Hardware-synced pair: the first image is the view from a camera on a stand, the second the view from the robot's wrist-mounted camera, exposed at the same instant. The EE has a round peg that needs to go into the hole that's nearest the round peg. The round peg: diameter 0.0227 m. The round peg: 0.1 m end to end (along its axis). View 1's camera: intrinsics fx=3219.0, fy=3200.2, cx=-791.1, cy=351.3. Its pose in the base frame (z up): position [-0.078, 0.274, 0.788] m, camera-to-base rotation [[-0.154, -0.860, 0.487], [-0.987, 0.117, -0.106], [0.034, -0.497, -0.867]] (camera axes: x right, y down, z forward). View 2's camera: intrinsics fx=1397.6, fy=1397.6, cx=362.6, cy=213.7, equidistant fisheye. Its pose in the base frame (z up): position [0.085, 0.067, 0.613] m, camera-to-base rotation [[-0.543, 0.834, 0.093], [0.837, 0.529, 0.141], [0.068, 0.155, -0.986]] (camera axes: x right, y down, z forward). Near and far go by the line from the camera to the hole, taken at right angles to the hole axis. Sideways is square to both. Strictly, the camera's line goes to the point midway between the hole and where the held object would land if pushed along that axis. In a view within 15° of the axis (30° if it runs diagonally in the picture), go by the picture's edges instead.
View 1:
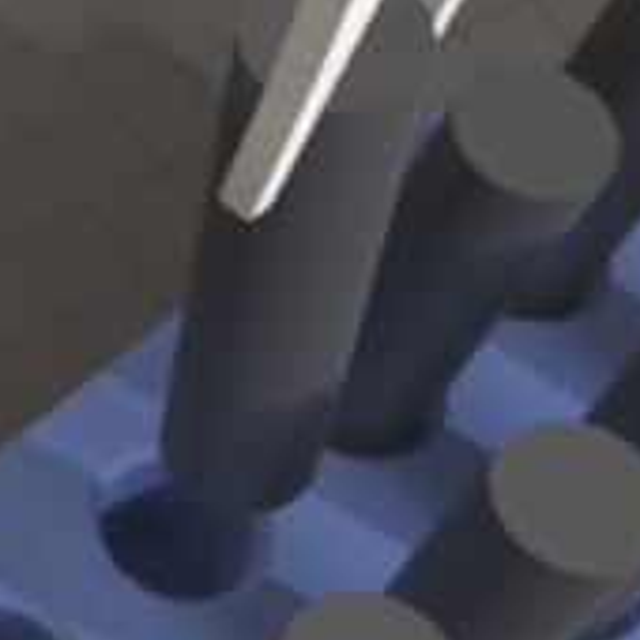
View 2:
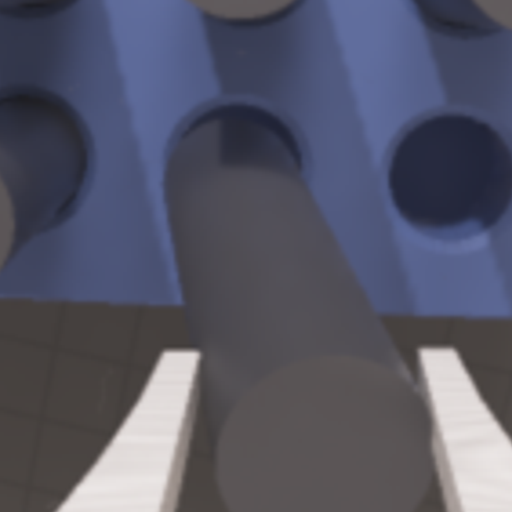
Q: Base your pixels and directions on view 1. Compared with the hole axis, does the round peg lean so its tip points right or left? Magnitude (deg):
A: Right, 10 deg
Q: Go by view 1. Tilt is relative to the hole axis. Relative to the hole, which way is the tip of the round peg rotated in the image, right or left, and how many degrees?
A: Right, 10 degrees
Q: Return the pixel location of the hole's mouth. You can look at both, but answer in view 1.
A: [182, 523]
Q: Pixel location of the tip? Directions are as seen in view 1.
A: [239, 447]
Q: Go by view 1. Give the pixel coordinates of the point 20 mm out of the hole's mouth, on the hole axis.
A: [222, 462]
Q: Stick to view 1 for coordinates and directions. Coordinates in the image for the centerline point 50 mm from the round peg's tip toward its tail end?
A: [282, 262]
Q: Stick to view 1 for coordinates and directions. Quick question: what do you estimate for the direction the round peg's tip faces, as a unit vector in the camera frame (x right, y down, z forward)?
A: [0.15, 0.52, 0.84]
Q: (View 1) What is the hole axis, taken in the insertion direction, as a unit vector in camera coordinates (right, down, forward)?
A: [-0.03, 0.50, 0.87]
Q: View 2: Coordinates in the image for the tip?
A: [229, 184]
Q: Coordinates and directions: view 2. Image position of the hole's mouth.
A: [237, 169]
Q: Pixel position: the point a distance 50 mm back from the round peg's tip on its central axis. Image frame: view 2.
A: [266, 287]
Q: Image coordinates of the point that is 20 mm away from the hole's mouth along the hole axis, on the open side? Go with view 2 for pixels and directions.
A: [235, 184]
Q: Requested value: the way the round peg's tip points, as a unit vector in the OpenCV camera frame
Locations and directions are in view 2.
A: [-0.19, -0.30, 0.94]
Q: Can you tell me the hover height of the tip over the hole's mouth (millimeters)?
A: 24.8 mm
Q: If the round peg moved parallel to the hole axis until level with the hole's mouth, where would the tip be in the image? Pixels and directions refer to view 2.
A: [233, 166]
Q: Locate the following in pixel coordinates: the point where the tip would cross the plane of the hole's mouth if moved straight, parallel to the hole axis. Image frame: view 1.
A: [188, 523]
